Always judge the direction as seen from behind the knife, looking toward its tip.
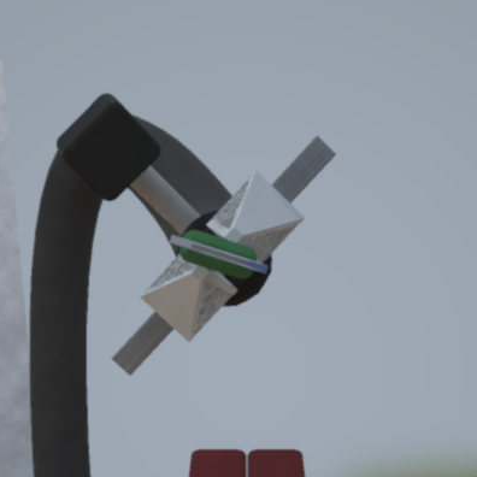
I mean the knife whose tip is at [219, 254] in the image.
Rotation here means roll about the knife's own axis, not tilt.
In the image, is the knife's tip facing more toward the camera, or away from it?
toward

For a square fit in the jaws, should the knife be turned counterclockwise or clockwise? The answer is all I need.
counterclockwise

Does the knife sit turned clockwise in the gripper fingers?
yes
